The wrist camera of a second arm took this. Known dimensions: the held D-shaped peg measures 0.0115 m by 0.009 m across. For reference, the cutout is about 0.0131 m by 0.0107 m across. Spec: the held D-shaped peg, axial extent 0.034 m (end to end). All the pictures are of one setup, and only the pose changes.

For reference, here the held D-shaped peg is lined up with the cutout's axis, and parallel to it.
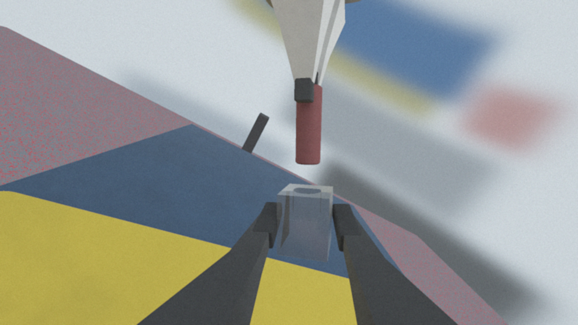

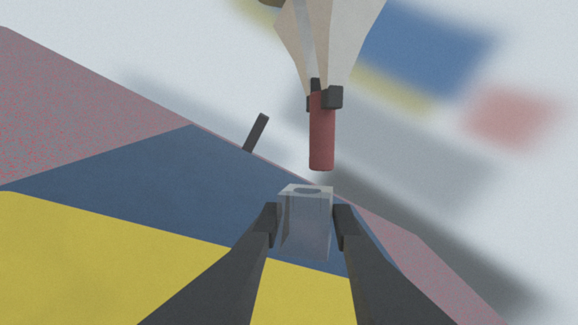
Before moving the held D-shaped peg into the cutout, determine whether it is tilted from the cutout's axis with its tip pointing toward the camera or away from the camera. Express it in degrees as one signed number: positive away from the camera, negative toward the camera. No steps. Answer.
-1
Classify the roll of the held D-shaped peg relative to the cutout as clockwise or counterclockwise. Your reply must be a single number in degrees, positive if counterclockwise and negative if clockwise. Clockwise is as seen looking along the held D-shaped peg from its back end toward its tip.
+31
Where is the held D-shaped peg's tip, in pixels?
(321,169)
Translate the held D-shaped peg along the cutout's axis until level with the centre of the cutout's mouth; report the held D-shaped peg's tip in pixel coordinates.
(320,190)
